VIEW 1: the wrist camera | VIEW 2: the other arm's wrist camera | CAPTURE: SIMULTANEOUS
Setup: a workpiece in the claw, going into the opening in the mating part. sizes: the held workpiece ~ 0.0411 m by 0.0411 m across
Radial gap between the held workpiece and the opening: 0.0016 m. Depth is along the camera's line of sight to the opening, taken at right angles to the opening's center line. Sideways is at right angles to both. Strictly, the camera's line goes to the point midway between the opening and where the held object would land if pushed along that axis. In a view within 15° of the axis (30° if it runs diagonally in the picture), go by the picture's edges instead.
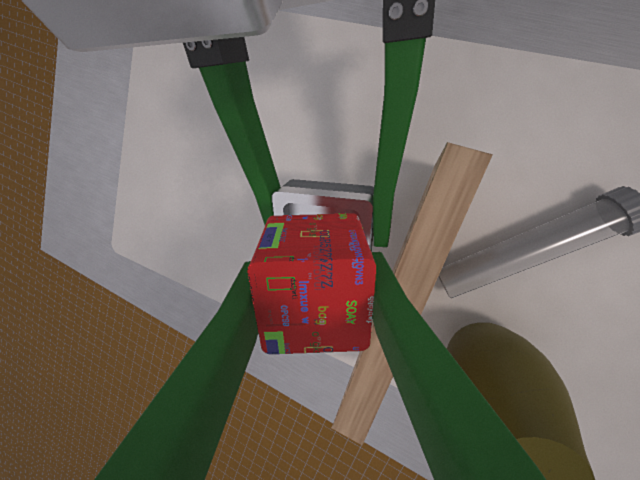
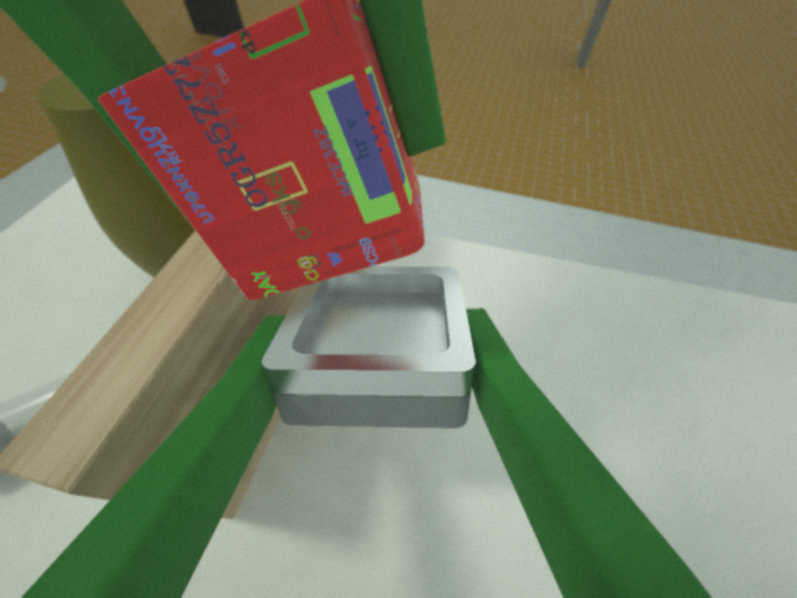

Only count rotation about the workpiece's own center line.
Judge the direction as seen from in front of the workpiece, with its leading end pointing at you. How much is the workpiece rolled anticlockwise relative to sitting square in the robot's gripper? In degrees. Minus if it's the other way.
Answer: 3
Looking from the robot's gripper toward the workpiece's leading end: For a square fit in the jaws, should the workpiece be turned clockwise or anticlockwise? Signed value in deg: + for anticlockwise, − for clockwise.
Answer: 3
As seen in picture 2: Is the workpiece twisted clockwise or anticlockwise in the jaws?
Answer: Clockwise
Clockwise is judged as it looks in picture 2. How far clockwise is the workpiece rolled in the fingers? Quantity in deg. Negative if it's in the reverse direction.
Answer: 3
